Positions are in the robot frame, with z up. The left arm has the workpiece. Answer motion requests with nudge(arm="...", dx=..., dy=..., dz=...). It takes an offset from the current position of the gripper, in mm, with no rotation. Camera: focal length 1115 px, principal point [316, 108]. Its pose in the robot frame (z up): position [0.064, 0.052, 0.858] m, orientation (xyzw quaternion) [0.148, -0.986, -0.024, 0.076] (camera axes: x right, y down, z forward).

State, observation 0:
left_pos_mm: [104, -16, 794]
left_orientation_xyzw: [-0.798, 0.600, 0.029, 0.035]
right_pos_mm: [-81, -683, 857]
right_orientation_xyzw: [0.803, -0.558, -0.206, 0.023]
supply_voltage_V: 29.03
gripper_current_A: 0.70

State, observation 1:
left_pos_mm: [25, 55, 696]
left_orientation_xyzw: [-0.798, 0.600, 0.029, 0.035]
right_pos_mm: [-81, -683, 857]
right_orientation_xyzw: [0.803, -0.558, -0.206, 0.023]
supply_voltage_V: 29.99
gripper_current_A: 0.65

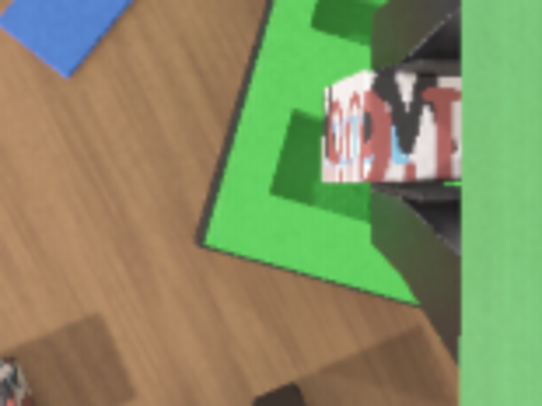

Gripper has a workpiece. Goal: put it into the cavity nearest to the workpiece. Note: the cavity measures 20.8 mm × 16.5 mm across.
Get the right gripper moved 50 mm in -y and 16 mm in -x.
nudge(arm="right", dx=-16, dy=-50, dz=0)

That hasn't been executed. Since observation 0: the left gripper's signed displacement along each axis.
[-79, 71, -98]
